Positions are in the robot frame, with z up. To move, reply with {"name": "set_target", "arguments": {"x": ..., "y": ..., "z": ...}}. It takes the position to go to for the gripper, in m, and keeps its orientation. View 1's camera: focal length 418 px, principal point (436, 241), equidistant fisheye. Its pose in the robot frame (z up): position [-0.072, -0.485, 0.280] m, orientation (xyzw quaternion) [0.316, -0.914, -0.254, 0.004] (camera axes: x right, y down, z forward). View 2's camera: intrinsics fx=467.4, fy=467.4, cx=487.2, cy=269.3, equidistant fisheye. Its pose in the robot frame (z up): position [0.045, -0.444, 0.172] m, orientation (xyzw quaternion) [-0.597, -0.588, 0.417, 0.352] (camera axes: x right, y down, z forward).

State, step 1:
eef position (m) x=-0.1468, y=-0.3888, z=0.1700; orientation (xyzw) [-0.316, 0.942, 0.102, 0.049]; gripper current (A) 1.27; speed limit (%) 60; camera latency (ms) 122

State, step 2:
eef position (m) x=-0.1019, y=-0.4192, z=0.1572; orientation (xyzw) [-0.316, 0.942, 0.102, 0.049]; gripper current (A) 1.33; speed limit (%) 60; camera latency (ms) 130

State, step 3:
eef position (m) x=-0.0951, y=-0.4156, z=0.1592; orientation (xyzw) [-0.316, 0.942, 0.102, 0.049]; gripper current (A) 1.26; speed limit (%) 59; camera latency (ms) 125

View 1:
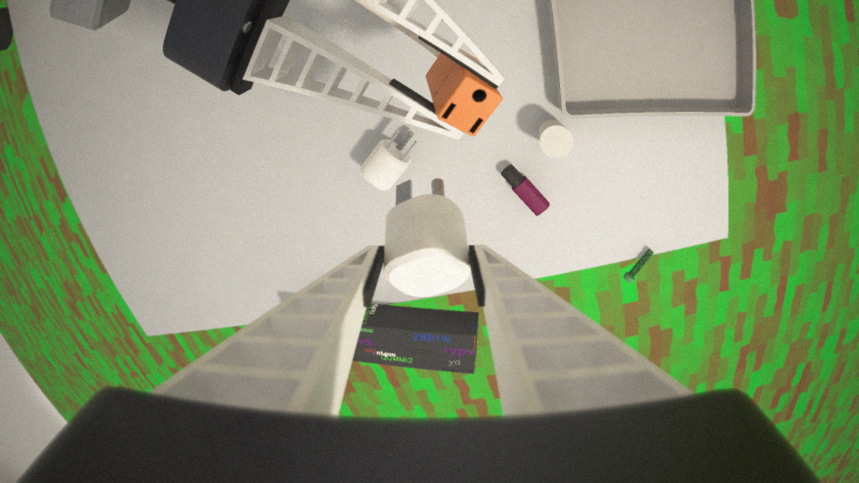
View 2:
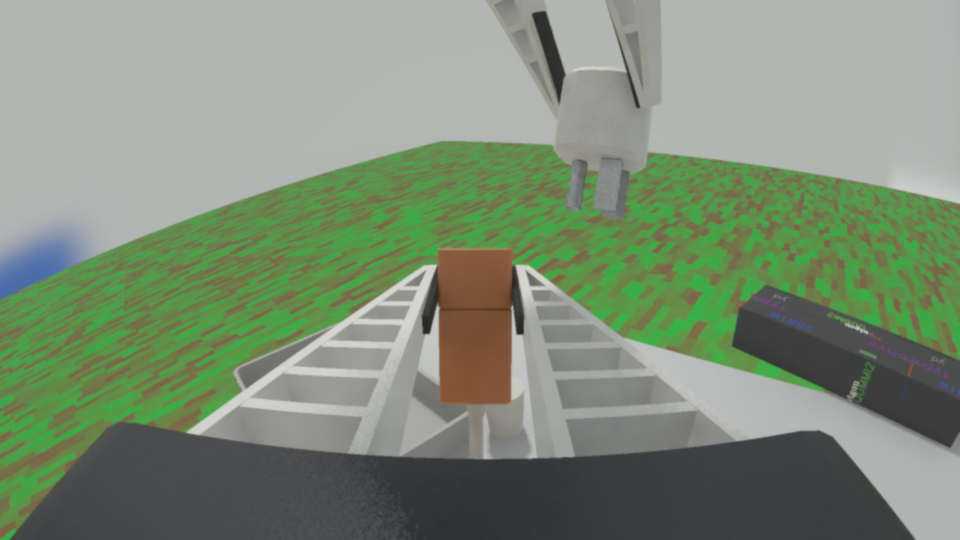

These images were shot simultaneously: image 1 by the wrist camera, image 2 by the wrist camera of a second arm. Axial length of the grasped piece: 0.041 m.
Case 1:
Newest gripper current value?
1.26 A
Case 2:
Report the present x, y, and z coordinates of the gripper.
x=-0.0951, y=-0.4156, z=0.1592
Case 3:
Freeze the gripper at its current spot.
{"name": "set_target", "arguments": {"x": -0.0951, "y": -0.4156, "z": 0.1592}}
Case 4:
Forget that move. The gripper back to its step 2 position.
{"name": "set_target", "arguments": {"x": -0.1019, "y": -0.4192, "z": 0.1572}}
